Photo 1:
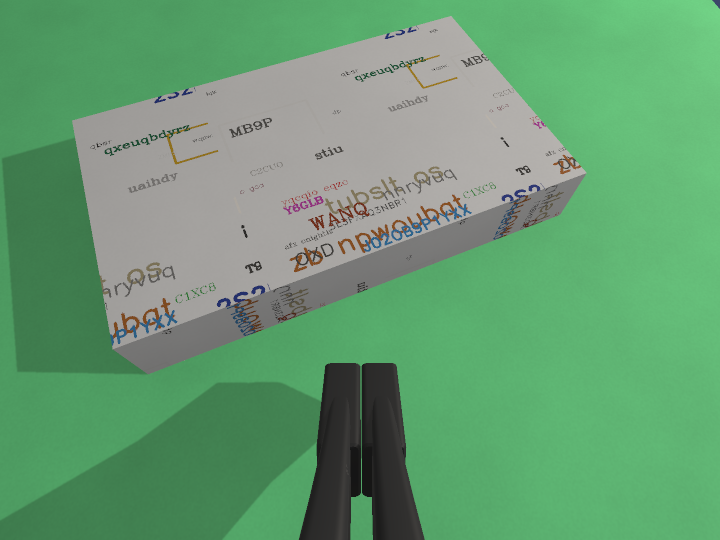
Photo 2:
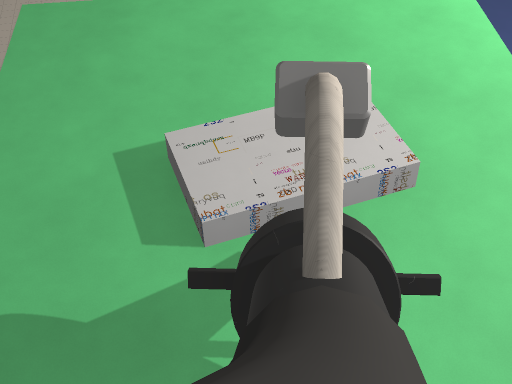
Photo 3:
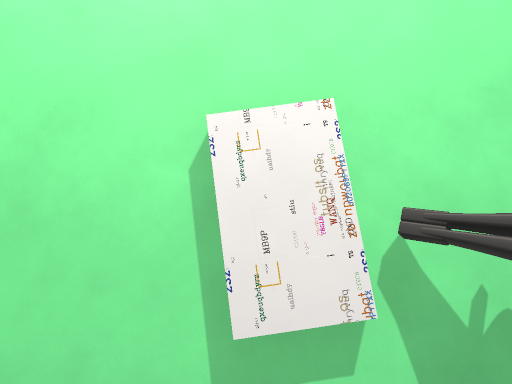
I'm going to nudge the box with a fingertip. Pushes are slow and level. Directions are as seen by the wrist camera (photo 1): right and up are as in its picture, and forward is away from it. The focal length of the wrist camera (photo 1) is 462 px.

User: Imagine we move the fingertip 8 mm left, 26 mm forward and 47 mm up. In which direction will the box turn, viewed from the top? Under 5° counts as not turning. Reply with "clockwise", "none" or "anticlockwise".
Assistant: none

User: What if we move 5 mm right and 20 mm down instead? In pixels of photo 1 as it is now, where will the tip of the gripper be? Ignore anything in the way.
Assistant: (378, 463)
